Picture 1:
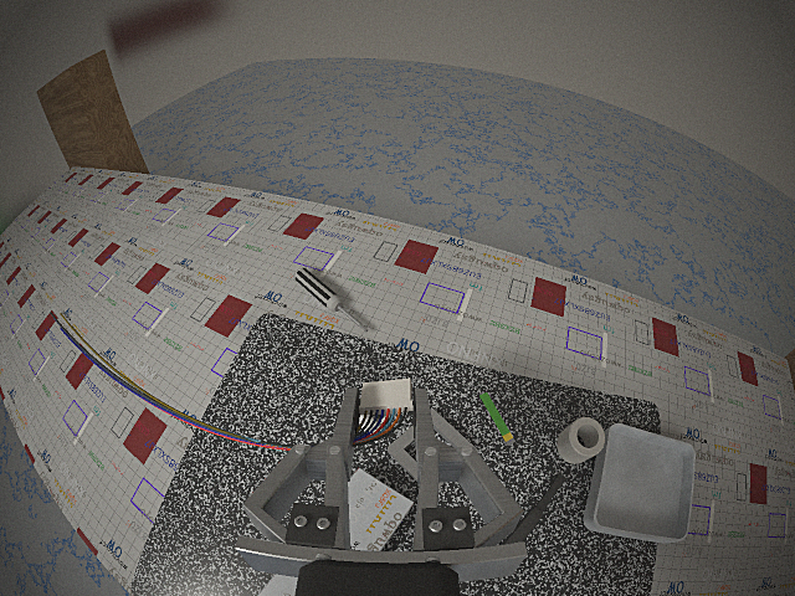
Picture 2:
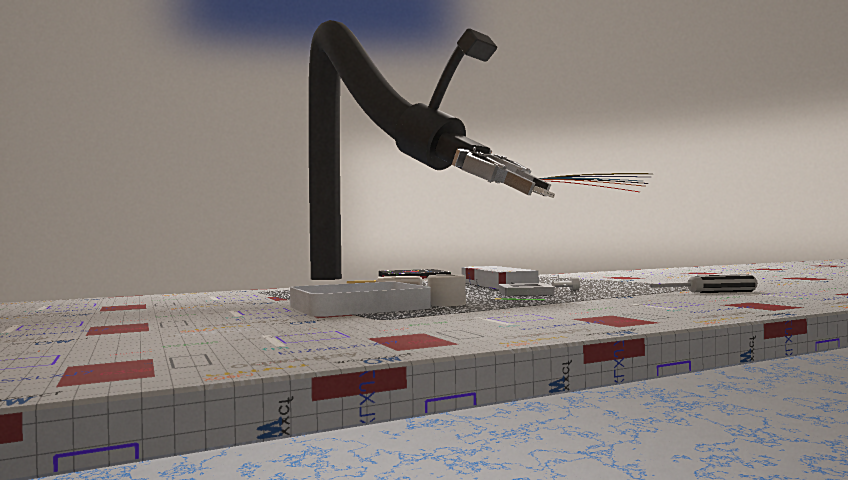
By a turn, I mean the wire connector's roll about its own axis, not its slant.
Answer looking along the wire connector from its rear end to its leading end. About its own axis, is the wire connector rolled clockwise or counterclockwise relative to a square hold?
Counterclockwise
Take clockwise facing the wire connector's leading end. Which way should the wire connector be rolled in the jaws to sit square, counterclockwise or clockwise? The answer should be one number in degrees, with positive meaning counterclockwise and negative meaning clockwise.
9
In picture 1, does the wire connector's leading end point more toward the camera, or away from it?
Away
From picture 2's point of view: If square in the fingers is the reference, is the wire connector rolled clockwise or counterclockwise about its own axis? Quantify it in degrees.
Clockwise, 9°
